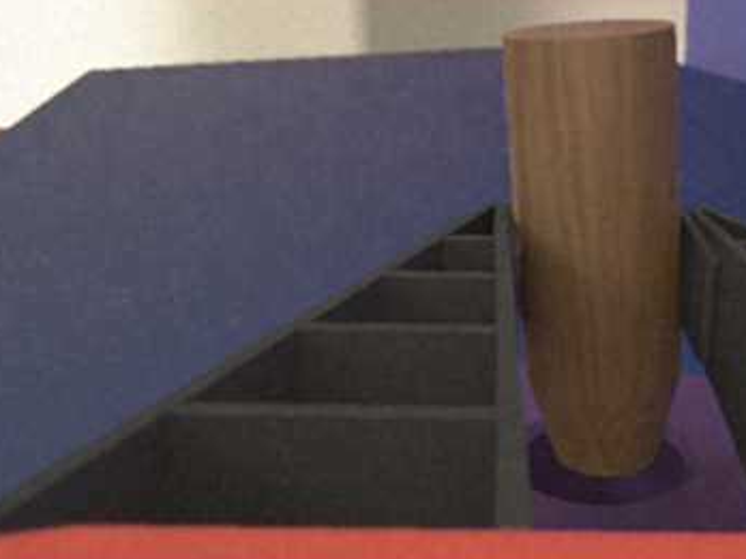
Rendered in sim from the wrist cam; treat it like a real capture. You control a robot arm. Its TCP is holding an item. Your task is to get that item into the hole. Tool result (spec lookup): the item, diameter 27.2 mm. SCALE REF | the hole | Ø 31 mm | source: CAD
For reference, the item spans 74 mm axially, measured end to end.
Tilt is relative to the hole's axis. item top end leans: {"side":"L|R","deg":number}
{"side":"L","deg":3}
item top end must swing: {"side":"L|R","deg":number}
{"side":"R","deg":3}
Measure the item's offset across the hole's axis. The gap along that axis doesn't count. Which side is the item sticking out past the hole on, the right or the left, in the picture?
right
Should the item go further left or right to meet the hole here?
left
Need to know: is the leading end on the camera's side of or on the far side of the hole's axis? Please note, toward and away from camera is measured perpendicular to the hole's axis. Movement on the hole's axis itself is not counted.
Camera's side
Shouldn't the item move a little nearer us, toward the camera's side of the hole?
No
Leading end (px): [606, 448]
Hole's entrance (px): [600, 452]
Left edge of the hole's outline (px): [517, 450]
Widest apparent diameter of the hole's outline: 169 px
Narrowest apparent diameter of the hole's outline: 86 px
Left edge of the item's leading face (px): [555, 449]
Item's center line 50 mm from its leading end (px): [594, 178]
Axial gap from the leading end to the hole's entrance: 3 mm
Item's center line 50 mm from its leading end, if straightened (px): [608, 178]
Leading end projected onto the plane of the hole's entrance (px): [606, 461]
